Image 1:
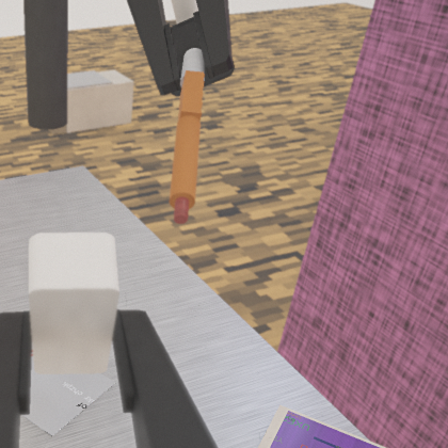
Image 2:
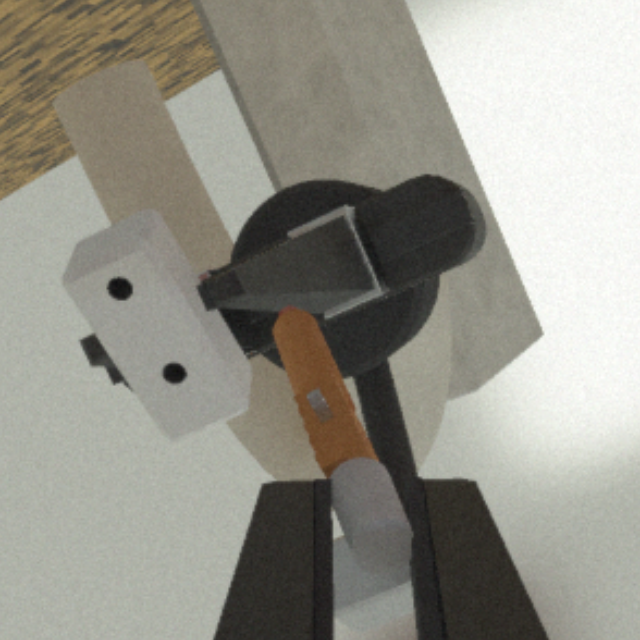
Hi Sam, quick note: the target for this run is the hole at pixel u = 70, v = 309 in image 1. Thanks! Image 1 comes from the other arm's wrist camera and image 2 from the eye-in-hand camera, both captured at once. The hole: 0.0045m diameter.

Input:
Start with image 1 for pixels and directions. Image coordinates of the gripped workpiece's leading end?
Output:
[180, 219]
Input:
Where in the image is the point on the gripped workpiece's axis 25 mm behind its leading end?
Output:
[185, 158]
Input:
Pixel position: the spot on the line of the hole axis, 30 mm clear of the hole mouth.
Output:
[67, 222]
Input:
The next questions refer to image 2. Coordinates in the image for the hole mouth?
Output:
[120, 288]
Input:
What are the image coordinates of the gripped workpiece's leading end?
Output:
[289, 316]
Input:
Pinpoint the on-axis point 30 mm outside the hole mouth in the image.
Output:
[94, 367]
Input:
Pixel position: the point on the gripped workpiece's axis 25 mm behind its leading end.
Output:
[312, 372]
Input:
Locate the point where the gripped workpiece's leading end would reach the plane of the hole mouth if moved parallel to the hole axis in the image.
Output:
[292, 259]
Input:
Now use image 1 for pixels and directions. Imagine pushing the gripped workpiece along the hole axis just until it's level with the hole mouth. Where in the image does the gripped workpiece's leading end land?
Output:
[192, 289]
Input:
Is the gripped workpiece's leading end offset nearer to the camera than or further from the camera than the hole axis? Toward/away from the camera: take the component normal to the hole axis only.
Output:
nearer
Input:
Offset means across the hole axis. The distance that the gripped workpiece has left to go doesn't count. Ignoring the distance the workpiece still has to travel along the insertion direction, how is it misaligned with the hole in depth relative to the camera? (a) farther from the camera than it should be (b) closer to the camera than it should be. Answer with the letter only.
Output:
b
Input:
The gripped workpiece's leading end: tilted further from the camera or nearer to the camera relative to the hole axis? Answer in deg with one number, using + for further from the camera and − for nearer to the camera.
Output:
-4
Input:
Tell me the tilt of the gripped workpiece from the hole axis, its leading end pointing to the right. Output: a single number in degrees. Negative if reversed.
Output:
-11
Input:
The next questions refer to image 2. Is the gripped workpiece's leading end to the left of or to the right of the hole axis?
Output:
right
